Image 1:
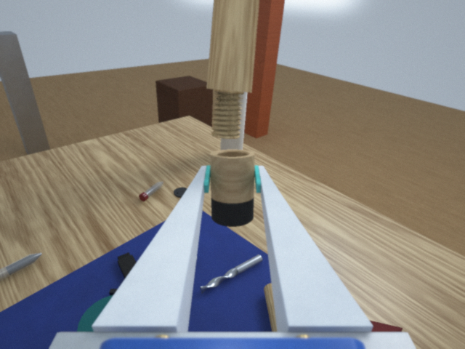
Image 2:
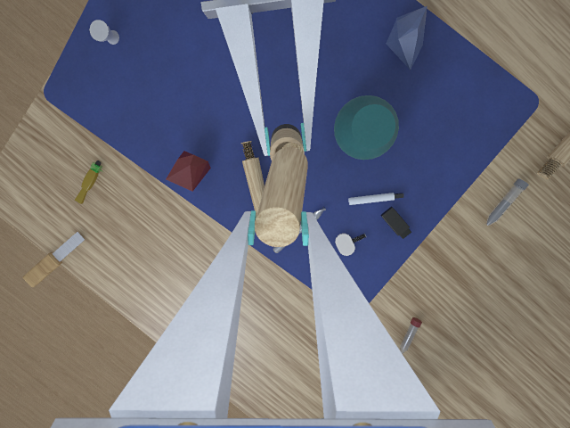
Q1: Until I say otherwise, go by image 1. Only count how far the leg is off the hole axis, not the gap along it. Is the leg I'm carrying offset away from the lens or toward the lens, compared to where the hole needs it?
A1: It's offset toward the lens.
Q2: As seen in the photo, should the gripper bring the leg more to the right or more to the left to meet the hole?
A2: It should bring it more to the right.
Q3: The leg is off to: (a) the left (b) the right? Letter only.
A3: a
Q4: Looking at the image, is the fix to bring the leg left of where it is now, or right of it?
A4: The fix is to bring it right.
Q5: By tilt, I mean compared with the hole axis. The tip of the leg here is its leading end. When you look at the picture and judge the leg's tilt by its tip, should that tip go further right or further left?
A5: The tip should go further right.
